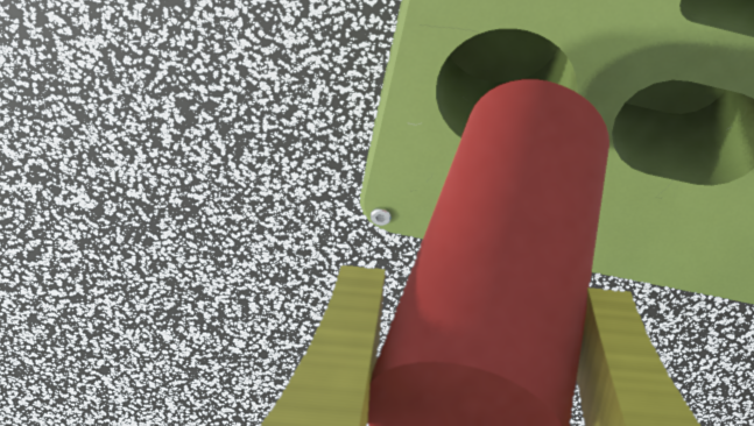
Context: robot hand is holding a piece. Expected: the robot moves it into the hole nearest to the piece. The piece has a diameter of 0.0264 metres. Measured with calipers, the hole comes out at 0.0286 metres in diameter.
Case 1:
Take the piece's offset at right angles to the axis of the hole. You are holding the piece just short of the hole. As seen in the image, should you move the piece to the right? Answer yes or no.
No

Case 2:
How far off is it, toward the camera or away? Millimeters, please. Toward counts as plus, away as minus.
-0.9 mm

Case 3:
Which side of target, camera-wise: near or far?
Far.

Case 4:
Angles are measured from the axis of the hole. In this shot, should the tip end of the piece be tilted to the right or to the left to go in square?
It should be tilted to the left.

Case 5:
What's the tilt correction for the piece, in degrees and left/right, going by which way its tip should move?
13° left

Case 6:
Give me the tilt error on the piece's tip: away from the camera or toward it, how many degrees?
Toward the camera, 3°
